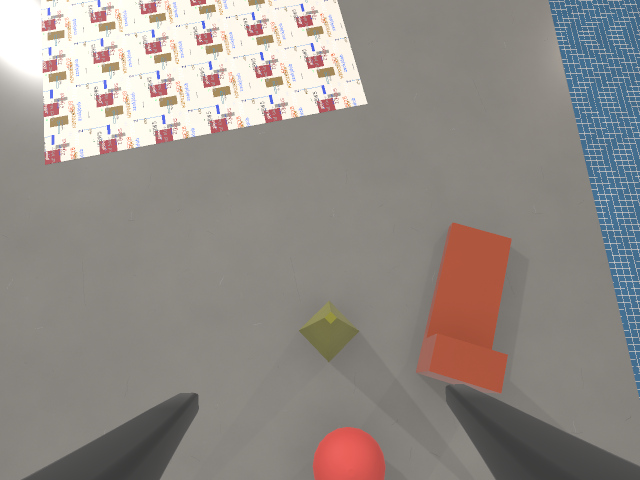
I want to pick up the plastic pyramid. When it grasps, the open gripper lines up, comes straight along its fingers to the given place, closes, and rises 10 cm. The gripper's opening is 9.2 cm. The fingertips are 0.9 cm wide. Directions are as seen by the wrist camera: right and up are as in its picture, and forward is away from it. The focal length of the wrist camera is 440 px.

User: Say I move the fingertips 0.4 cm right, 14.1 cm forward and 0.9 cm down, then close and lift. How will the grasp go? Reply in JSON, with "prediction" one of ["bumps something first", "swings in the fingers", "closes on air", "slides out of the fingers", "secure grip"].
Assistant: {"prediction": "slides out of the fingers"}

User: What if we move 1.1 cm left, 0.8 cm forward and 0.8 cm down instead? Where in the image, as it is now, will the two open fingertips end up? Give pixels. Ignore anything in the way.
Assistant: (176, 415) and (412, 408)

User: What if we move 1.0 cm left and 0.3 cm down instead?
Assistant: (172, 409) and (420, 401)

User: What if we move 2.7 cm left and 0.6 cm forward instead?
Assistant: (133, 396) and (372, 389)

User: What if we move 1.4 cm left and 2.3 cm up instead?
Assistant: (162, 341) and (409, 333)
